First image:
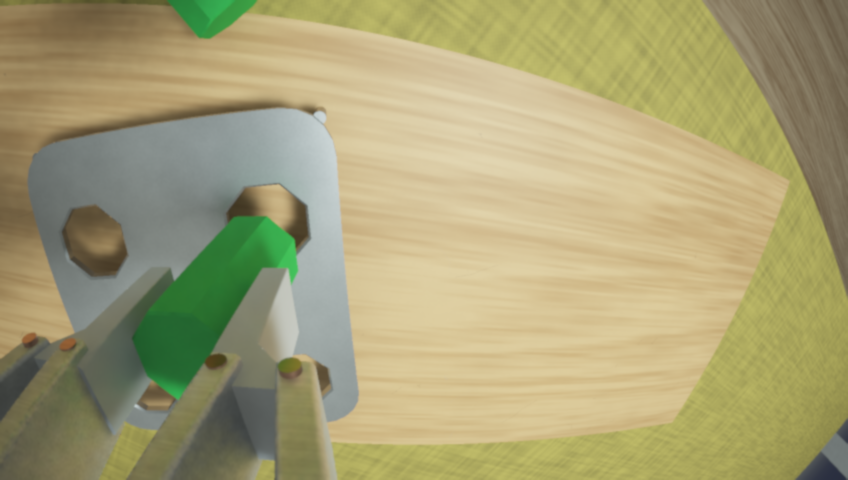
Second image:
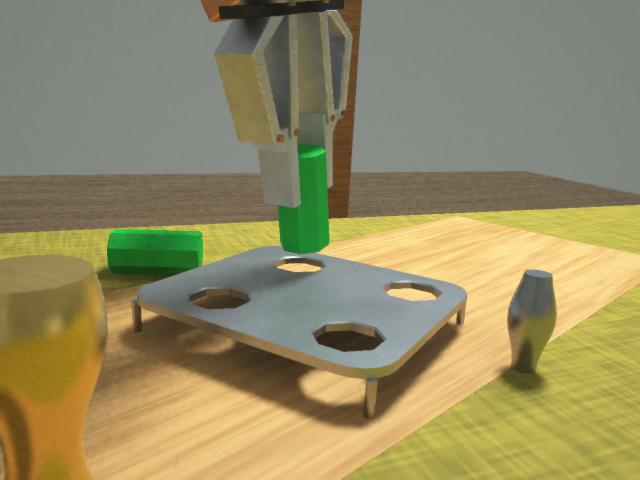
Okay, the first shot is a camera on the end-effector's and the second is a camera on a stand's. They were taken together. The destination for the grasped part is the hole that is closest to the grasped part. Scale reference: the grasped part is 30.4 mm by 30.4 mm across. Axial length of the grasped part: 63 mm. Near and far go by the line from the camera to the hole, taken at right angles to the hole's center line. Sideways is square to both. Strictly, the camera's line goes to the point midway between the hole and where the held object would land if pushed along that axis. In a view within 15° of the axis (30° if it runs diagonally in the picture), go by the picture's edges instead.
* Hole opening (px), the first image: (267, 226)
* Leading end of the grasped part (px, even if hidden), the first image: (257, 254)
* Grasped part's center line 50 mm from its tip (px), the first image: (203, 334)
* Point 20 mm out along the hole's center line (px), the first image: (260, 247)
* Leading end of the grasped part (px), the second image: (304, 244)
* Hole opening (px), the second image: (299, 263)
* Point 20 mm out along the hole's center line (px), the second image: (300, 234)
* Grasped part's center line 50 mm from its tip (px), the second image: (300, 170)
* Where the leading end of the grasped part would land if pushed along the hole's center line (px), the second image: (303, 266)
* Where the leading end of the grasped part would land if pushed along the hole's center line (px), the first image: (262, 238)
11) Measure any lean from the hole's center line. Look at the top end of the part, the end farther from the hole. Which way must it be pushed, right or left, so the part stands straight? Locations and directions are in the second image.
Right
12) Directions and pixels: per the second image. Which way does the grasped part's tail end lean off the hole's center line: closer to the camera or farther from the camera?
Closer
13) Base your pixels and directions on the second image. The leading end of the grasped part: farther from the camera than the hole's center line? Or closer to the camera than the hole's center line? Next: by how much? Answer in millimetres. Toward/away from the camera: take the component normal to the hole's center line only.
Closer, 4.7 mm
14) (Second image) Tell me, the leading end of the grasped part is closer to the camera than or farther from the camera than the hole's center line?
Closer
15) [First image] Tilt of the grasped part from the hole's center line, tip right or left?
Right
